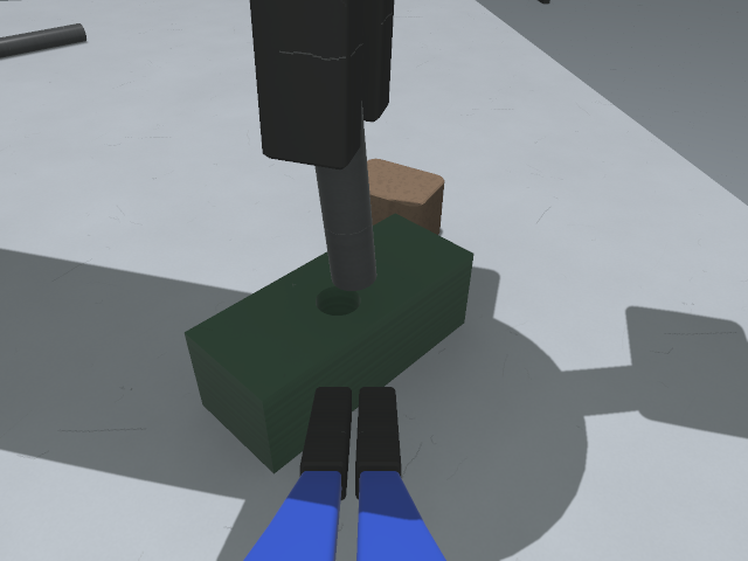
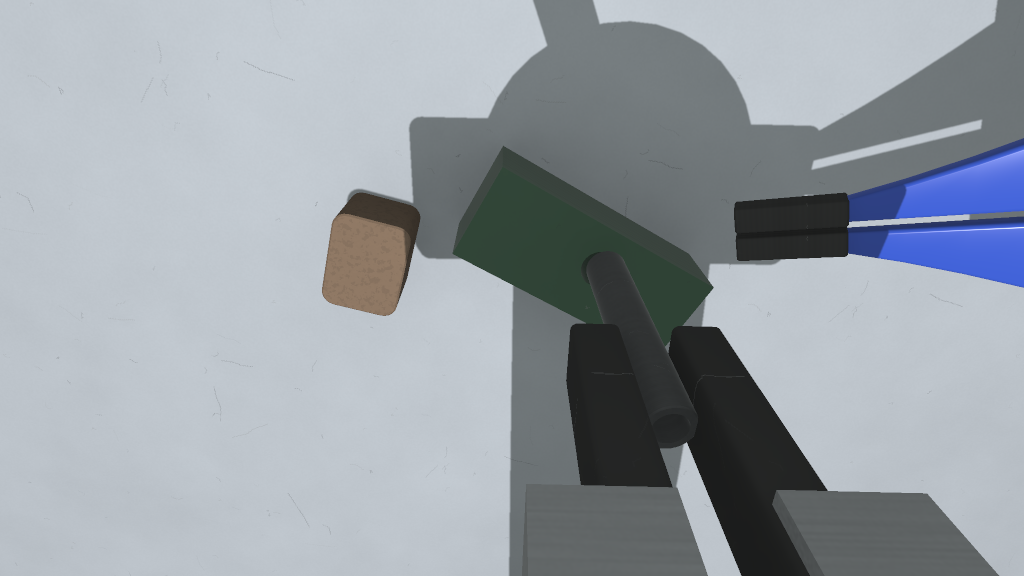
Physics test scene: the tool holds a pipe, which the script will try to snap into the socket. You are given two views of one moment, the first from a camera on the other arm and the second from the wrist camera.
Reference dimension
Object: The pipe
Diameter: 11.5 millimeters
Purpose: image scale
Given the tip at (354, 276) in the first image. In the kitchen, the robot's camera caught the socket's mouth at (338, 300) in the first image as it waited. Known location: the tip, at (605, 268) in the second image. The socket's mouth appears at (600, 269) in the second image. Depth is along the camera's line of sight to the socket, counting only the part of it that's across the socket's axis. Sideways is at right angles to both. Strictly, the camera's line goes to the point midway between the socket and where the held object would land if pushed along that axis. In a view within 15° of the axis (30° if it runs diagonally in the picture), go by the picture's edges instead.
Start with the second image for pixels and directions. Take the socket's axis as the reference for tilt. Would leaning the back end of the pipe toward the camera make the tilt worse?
No
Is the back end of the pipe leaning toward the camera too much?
No
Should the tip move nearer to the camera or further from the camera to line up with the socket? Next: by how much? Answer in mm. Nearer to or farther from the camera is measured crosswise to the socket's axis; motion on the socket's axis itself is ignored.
4.2 mm further
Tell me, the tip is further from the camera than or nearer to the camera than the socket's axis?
nearer
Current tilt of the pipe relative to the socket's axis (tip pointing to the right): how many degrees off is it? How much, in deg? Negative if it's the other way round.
-1
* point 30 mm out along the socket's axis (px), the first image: (334, 202)
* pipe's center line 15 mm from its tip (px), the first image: (348, 227)
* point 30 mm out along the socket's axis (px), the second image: (616, 316)
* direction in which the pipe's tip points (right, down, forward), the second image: [-0.05, -0.51, 0.86]
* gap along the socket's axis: 9.1 mm
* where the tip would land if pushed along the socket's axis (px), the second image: (601, 256)
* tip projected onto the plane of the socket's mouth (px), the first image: (354, 303)
